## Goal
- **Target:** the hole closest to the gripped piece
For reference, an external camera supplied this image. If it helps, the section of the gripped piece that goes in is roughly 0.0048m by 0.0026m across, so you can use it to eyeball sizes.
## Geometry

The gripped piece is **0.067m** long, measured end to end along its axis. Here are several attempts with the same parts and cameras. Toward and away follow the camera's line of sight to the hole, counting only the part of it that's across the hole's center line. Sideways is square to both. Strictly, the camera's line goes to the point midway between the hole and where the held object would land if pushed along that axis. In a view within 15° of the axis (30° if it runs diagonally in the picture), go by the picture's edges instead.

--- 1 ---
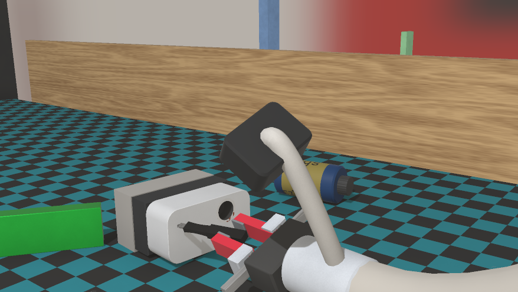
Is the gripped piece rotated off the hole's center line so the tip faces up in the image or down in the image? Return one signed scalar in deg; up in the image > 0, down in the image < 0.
-11

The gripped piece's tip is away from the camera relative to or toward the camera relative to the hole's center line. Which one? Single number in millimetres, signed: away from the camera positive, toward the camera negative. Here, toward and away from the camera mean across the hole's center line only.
-1.5

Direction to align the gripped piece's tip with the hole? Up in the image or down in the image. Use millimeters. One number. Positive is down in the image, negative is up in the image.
0.3

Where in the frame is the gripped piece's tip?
(180, 225)

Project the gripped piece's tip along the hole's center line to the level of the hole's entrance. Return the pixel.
(178, 224)

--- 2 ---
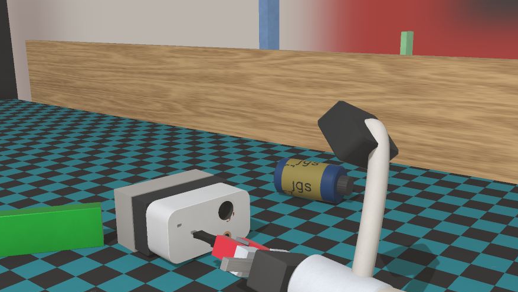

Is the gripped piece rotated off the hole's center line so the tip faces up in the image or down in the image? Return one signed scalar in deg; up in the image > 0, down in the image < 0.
-2

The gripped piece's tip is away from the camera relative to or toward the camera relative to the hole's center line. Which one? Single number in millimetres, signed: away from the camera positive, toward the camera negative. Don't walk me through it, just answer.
-3.1

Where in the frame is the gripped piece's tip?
(192, 232)

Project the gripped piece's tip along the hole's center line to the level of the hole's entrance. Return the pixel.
(176, 224)

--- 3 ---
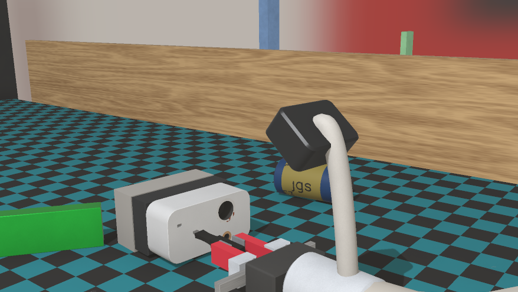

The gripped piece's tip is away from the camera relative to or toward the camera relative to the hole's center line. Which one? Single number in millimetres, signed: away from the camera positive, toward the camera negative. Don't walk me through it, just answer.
4.9

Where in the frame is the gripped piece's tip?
(195, 231)

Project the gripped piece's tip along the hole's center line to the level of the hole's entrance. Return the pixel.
(183, 226)
